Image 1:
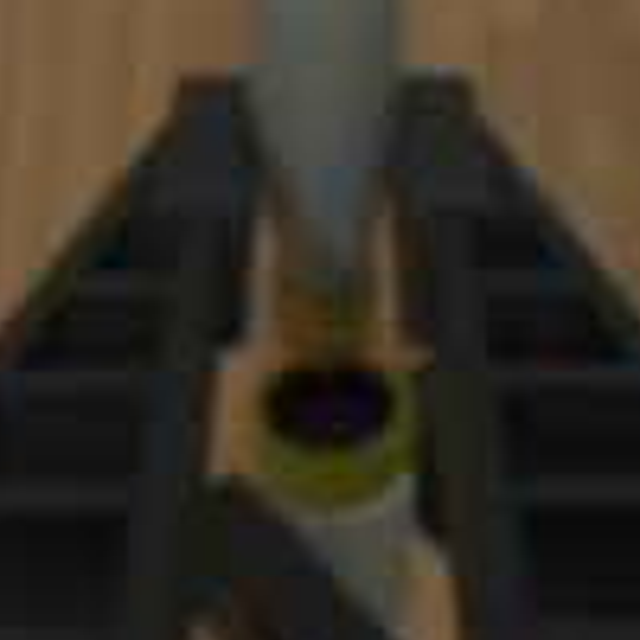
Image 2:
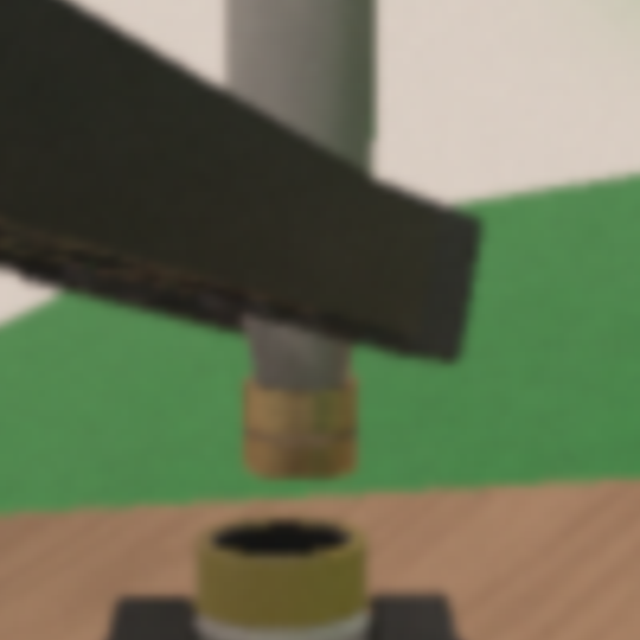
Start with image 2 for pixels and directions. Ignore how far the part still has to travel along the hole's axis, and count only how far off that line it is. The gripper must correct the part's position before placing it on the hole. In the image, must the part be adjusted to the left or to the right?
To the left
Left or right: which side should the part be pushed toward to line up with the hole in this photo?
left
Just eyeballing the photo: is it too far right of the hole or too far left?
It's too far right.
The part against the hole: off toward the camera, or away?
away
